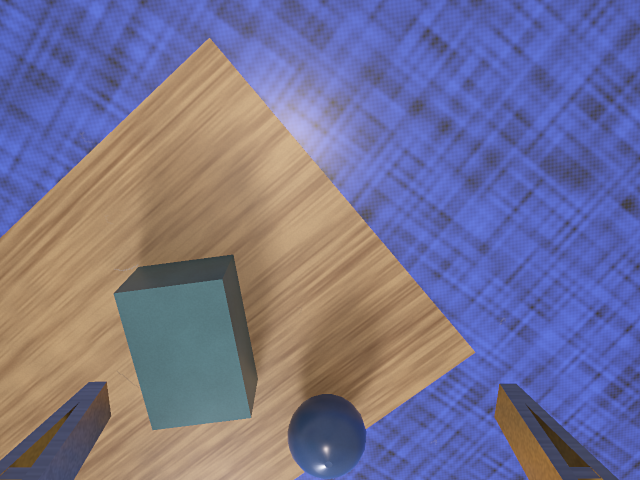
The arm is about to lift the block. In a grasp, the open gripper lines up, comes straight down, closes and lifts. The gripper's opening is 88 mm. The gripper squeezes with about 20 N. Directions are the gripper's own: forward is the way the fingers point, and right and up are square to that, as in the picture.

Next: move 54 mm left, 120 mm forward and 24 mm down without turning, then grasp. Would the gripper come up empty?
No

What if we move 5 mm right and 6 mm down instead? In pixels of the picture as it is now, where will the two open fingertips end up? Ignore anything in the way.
(135, 421) and (515, 422)

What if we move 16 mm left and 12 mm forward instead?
(63, 368) and (417, 370)

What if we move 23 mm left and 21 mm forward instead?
(55, 349) and (384, 350)
